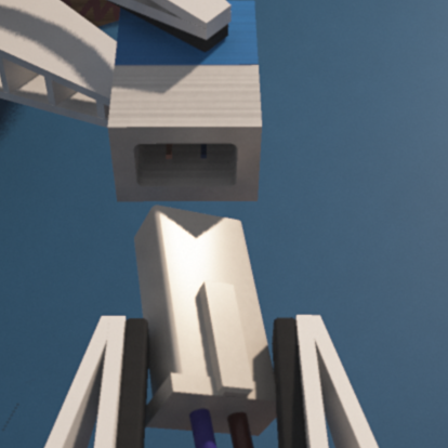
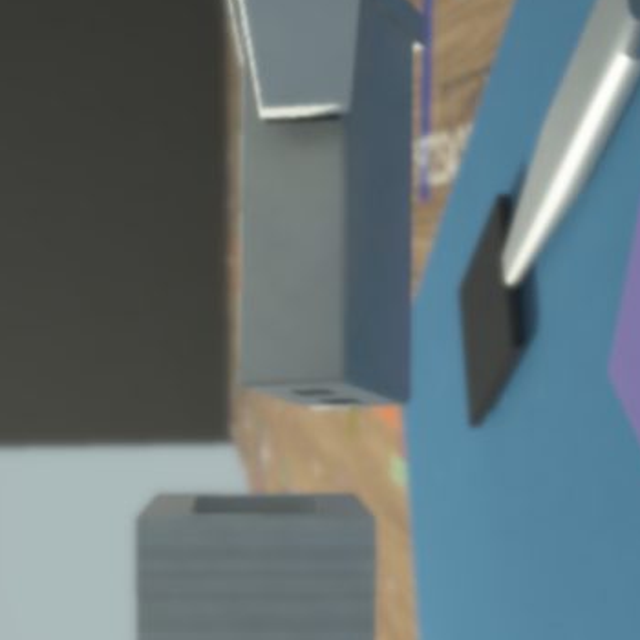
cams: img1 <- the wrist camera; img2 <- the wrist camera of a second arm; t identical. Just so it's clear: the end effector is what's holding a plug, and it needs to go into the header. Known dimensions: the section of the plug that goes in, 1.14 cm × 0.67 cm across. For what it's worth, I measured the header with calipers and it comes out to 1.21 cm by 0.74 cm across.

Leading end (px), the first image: (187, 228)
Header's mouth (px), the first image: (186, 165)
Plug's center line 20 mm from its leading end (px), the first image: (212, 377)
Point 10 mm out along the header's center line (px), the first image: (184, 230)
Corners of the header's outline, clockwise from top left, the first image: (133, 143), (237, 143), (236, 186), (137, 186)
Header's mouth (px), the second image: (255, 504)
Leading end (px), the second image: (327, 397)
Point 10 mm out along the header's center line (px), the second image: (255, 332)
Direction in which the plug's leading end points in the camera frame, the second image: [-0.01, 1.00, -0.04]
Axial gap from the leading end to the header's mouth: 6 mm
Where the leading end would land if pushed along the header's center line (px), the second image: (327, 504)
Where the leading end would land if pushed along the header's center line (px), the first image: (188, 189)

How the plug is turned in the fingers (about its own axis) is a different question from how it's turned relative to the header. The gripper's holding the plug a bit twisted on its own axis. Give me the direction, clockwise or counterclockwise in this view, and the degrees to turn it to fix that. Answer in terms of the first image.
Counterclockwise, 25°

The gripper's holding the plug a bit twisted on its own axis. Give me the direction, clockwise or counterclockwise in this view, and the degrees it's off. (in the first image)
Clockwise, 25°

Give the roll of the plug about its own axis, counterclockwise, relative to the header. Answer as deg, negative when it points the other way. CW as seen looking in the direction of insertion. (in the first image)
-25

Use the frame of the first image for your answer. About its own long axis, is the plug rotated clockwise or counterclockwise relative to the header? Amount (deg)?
Clockwise, 25°

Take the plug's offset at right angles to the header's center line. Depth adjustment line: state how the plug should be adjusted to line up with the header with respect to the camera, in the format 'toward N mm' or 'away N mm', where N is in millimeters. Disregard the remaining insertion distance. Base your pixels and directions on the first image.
toward 4 mm

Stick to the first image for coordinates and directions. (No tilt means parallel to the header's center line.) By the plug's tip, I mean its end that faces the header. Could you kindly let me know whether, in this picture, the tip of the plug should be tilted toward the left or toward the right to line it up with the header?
The tip should be tilted toward the right.

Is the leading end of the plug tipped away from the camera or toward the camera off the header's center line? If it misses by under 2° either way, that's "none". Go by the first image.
none
